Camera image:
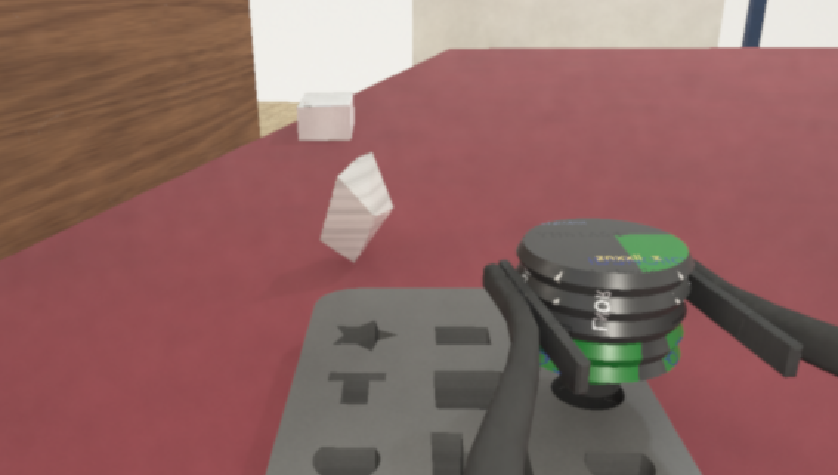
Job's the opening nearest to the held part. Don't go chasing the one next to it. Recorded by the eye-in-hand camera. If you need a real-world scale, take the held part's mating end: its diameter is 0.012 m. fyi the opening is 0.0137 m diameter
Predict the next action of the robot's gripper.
It's lined up and straight, so slide it straight in.
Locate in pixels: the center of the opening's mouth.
[587, 390]
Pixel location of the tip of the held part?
[589, 381]
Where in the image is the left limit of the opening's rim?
[552, 385]
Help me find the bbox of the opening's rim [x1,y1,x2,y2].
[552, 373, 622, 409]
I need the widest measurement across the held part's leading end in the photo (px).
59
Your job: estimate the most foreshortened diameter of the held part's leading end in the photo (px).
29
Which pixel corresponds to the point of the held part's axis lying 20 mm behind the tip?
[598, 291]
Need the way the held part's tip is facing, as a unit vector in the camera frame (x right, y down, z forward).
[0.04, 0.93, 0.37]
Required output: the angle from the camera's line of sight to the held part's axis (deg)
59
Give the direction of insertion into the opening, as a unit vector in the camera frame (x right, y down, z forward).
[0.03, 0.93, 0.37]
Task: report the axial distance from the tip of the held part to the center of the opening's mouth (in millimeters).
2.1
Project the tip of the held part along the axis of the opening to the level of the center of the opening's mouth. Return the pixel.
[588, 390]
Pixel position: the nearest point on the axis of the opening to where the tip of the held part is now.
[588, 381]
